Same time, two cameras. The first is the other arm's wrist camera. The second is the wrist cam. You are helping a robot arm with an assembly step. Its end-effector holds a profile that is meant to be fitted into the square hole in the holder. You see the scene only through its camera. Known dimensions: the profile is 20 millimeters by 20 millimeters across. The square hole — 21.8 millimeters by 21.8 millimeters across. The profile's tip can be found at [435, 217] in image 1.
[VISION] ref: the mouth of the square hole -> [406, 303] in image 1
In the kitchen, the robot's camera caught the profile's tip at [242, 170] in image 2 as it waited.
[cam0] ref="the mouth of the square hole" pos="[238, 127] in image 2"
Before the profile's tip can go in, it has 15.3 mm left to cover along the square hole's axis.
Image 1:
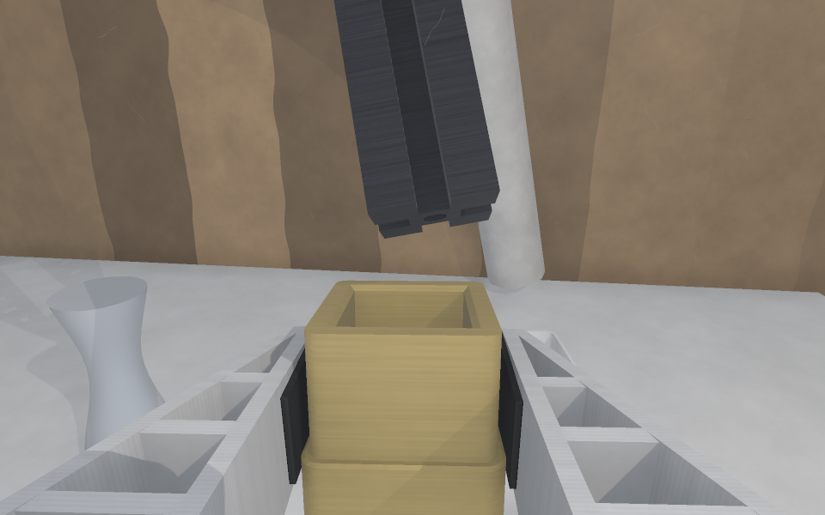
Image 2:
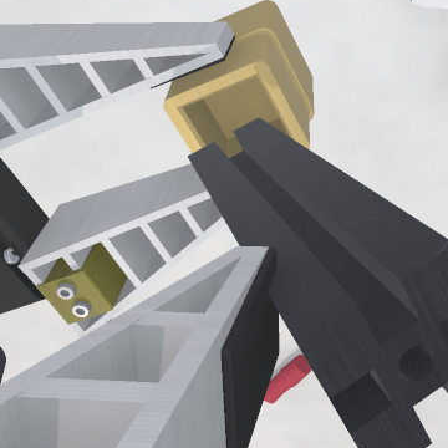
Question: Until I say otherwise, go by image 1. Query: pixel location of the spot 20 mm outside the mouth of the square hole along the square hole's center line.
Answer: [405, 189]
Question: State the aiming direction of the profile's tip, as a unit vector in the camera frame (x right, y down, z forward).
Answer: [0.17, 0.97, -0.15]
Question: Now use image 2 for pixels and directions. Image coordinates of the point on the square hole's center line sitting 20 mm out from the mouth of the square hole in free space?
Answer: [232, 164]
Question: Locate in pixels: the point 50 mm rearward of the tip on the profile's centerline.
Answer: [288, 221]
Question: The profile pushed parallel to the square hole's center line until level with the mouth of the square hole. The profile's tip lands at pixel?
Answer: [246, 141]
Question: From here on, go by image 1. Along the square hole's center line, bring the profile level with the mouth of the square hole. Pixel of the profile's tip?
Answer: [434, 303]
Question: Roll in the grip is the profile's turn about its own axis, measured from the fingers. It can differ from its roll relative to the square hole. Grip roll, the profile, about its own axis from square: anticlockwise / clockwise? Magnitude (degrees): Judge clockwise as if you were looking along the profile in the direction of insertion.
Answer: Anticlockwise, 28°
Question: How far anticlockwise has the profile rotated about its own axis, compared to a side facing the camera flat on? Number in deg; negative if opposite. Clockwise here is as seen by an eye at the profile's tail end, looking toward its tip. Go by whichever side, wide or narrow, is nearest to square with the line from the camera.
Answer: 1
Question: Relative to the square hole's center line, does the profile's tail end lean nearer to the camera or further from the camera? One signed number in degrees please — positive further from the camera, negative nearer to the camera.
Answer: 21
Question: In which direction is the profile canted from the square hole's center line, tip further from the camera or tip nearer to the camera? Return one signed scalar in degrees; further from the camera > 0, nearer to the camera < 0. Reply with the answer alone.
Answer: -21
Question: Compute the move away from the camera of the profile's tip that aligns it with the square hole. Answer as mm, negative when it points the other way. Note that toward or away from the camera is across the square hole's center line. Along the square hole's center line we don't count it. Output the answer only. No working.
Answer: 0.3
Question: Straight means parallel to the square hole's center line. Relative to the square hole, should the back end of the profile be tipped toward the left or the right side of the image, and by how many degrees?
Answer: Toward the right side, 10 degrees
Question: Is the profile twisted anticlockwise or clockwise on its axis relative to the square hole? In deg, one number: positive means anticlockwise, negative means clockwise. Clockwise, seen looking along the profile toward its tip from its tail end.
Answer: 0
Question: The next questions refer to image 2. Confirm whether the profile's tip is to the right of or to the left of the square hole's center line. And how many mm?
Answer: Right, 2.7 mm
